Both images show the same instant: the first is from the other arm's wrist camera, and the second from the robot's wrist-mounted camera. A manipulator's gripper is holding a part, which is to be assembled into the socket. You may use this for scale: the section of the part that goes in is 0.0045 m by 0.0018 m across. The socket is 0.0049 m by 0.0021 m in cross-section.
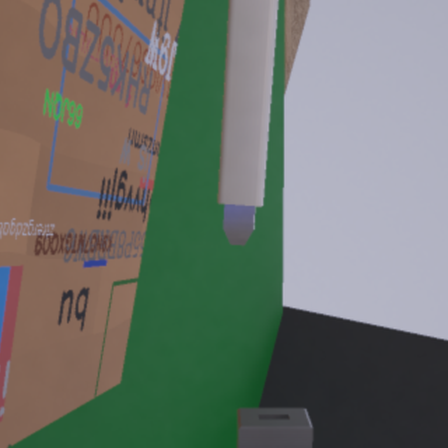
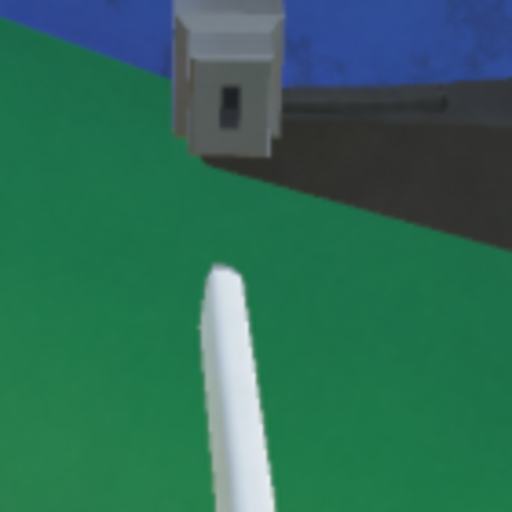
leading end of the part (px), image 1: [237, 244]
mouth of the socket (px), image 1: [273, 416]
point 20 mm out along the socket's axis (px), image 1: [276, 293]
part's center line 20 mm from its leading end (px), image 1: [246, 105]
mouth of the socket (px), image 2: [230, 107]
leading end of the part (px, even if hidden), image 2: [217, 277]
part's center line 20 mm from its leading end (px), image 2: [229, 375]
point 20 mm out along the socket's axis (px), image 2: [237, 187]
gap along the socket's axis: 27.2 mm
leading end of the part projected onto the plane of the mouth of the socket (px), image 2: [210, 159]
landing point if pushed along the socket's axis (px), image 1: [236, 412]

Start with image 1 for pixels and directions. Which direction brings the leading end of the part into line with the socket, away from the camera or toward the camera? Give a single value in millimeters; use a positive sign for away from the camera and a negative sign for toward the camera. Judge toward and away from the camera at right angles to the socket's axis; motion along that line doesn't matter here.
-1.6

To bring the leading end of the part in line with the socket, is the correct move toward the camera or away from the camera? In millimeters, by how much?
toward, 1.6 mm

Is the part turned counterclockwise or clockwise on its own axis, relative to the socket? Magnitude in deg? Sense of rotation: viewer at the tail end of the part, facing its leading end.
clockwise, 6°

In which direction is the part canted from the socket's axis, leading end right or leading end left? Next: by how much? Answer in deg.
left, 3°

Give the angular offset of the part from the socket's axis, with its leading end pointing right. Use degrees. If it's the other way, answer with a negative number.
-3

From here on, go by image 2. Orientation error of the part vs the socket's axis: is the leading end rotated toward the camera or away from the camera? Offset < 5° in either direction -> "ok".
ok

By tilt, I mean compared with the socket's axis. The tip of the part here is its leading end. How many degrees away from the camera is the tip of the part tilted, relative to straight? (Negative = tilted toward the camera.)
3°
